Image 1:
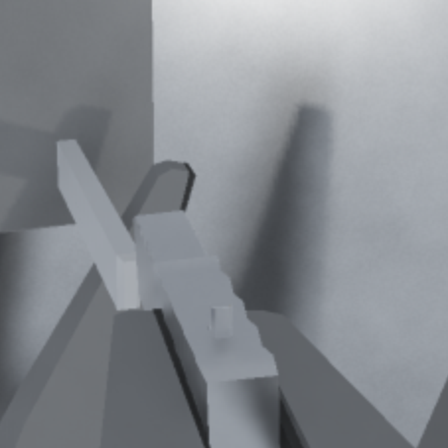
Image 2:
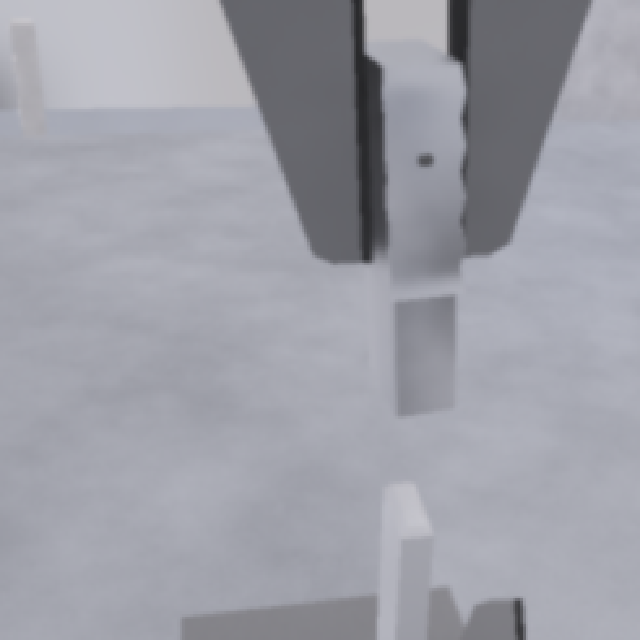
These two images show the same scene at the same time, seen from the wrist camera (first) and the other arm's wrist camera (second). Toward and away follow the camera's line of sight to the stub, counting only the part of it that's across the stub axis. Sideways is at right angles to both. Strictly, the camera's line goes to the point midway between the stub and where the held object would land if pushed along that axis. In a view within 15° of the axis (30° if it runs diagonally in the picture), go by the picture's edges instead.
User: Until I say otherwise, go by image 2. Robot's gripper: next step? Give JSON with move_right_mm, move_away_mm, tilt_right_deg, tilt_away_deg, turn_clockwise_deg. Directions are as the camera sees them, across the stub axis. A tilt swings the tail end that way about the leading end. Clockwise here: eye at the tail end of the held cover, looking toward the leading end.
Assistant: {"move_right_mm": 0.5, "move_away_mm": -12.4, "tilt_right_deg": 4, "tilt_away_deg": 1, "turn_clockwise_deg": 2}

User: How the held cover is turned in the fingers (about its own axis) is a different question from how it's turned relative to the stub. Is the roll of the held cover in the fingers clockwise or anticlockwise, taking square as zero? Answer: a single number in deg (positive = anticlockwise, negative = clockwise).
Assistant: 8

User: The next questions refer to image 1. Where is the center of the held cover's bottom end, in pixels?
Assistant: (161, 254)

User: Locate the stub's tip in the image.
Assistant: (129, 284)

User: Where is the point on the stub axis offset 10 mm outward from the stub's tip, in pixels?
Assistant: (146, 315)

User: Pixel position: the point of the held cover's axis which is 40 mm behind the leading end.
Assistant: (233, 411)

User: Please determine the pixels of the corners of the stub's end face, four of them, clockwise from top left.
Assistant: (123, 262), (135, 260), (136, 306), (124, 307)

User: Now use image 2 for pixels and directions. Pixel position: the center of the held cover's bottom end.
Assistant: (411, 386)

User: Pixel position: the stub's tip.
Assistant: (408, 503)

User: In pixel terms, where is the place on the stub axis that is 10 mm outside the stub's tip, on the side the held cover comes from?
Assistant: (412, 437)

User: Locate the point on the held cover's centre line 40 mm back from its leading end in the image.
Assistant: (404, 91)

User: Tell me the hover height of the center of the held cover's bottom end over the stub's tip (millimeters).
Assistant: 10.7 mm

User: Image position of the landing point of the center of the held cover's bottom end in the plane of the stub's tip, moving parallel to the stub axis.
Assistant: (408, 453)

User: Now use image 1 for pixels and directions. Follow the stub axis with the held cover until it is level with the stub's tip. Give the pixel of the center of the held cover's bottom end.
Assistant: (142, 223)
